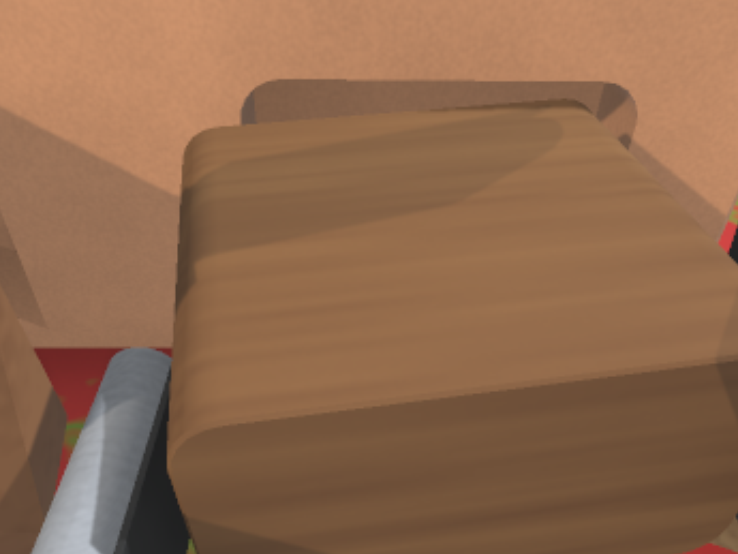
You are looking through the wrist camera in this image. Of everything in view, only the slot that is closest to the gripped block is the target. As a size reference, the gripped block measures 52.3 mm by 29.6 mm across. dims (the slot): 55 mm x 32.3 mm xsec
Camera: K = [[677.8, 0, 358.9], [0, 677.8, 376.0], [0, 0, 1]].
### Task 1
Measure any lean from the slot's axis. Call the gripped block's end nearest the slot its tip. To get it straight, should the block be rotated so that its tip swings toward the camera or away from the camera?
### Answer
Away from the camera
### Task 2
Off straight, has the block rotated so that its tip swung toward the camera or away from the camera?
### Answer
Toward the camera
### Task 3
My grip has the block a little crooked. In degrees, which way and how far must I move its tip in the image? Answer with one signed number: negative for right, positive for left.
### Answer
-8.3°
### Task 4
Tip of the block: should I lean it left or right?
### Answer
Right.
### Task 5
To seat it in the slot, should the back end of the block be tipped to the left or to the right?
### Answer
left
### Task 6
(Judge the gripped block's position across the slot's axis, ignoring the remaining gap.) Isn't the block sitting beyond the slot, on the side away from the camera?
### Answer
No
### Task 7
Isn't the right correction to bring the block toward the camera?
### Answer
No
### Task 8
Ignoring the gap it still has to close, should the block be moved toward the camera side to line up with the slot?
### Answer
No
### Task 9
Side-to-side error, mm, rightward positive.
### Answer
-6 mm
